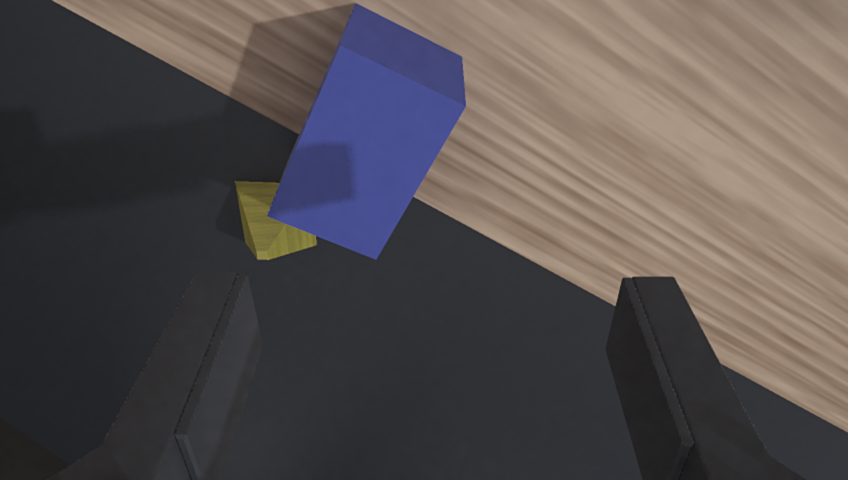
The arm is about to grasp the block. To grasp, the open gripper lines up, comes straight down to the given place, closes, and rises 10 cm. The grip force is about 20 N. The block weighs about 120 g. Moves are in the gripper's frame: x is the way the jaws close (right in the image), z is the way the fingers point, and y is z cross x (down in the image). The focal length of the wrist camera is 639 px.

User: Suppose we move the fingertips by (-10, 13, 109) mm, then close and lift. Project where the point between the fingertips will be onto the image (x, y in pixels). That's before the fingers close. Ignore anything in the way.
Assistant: (407, 132)

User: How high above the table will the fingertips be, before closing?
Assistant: 22 mm

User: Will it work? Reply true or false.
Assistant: false

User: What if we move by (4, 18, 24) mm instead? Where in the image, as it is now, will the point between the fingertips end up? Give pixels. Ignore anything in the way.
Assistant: (450, 301)

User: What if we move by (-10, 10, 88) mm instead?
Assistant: (405, 152)
